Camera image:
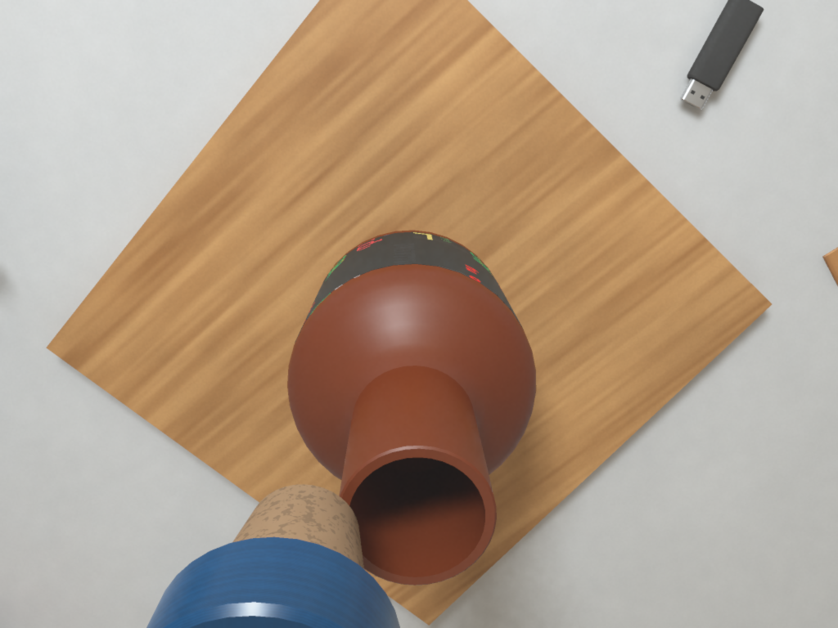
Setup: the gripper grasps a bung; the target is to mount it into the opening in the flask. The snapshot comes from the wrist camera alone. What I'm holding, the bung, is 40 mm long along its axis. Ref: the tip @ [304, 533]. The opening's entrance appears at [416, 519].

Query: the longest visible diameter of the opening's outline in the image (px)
137

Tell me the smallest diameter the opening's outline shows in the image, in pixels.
119

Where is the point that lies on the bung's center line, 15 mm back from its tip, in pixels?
[290, 590]

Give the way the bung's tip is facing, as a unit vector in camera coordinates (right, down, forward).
[-0.02, -0.28, 0.96]

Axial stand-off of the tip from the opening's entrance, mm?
4 mm

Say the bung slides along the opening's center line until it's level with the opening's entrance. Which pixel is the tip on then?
[306, 521]

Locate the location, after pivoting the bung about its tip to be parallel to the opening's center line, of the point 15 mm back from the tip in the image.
[290, 590]

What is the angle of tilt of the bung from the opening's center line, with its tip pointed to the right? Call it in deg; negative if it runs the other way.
0

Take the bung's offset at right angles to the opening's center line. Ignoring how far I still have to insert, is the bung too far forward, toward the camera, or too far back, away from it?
It's too far back.

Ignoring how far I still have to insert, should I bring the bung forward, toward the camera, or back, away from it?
I should bring it forward.

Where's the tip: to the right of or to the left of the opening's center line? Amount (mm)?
20 mm left

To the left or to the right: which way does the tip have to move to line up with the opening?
right

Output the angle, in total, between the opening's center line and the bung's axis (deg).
0
